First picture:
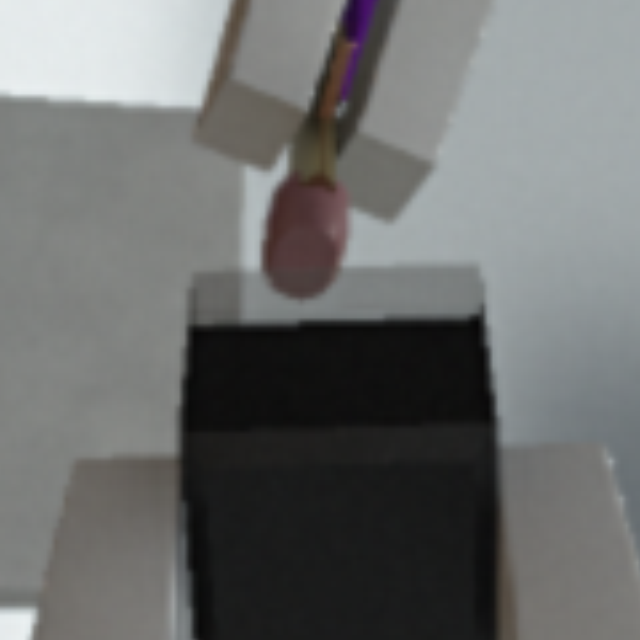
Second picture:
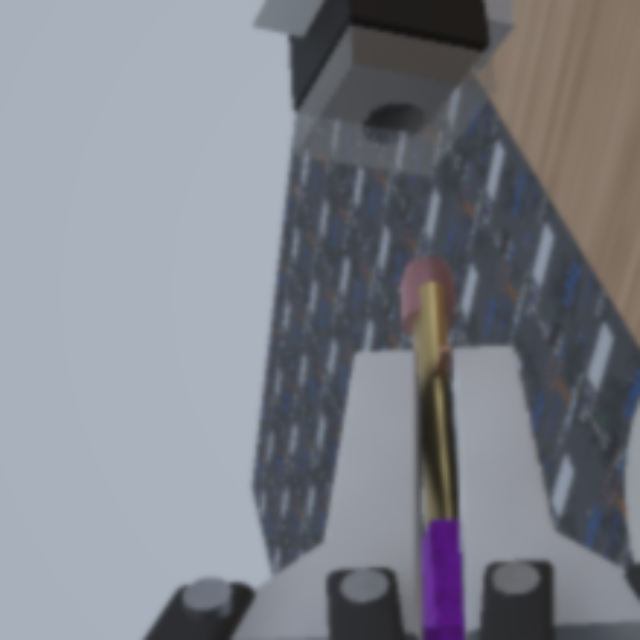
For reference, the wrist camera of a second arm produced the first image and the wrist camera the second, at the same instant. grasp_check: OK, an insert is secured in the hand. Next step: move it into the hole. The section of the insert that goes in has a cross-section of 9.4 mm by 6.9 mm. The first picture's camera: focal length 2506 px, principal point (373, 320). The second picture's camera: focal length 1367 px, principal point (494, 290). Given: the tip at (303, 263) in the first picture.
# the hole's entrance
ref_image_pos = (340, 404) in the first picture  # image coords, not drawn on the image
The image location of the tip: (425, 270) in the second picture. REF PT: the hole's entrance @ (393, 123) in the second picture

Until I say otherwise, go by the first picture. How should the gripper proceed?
Tilt the insert's back end 2 degrees left, pivoting on its tip. Roll it 17 degrees clockwise, as seen from its back end. Shift the insert 3.0 mm right. Then slide it straight in.

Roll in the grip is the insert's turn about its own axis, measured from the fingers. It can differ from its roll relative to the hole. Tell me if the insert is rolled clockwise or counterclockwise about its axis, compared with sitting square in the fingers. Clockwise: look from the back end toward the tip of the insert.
Clockwise

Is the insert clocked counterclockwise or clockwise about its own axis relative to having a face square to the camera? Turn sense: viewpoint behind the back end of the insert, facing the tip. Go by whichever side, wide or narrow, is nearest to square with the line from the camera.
Counterclockwise
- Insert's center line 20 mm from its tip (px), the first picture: (312, 153)
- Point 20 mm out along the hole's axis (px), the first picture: (338, 277)
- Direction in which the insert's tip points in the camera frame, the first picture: [-0.02, 0.52, -0.85]
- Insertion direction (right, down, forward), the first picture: [0.02, 0.50, -0.87]
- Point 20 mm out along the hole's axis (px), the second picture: (404, 247)
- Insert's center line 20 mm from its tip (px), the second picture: (435, 405)
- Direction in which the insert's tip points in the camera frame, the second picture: [-0.09, -0.88, 0.47]
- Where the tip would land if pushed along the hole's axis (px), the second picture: (412, 127)
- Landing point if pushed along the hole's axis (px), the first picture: (301, 406)
